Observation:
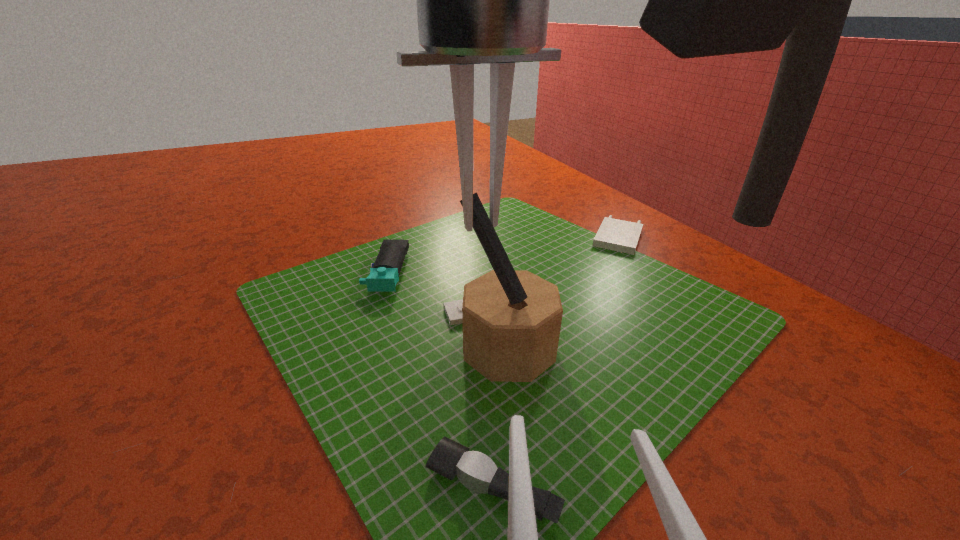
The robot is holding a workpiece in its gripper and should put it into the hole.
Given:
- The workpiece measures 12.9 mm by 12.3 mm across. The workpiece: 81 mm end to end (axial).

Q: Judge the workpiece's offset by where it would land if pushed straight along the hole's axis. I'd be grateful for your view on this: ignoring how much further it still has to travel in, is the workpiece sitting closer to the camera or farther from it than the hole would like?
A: closer
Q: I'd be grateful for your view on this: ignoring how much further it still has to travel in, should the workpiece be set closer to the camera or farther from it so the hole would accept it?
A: farther
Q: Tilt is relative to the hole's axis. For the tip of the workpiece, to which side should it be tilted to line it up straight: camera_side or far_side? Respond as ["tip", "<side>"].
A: ["tip", "far_side"]
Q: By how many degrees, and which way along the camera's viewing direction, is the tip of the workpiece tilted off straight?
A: 19° toward the camera
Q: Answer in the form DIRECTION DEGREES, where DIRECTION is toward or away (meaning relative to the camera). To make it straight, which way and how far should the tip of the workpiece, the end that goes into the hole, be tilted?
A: away 19
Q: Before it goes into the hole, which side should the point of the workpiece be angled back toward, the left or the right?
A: It should be angled back toward the left.
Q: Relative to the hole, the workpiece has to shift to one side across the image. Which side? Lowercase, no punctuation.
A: left
